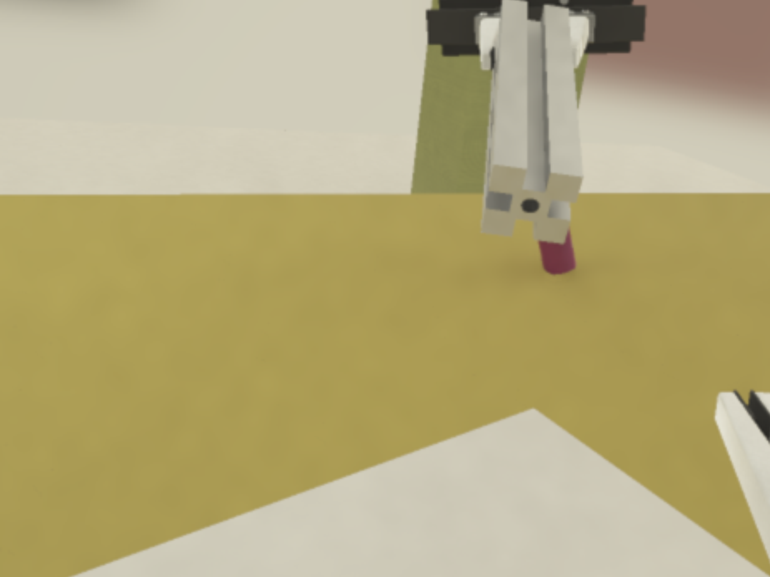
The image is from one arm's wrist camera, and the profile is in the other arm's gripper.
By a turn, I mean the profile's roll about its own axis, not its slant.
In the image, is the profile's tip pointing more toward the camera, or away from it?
Toward
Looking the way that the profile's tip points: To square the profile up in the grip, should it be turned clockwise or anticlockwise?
Clockwise
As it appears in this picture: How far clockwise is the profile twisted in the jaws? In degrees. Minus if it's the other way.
11
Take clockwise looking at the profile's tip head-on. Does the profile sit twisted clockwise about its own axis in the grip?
Yes
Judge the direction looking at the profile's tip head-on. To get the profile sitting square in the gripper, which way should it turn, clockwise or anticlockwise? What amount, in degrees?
11° anticlockwise
